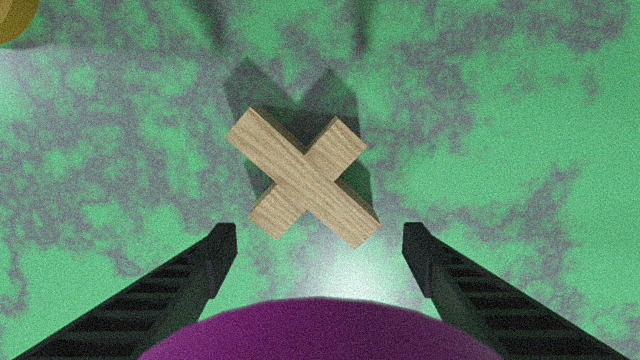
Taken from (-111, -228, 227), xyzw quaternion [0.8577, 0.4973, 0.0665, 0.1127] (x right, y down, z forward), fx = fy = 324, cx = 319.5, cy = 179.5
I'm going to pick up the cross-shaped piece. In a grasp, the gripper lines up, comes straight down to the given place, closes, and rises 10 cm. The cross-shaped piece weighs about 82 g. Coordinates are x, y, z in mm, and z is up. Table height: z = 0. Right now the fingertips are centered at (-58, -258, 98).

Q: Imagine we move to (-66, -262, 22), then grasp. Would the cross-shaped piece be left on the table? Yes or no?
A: No
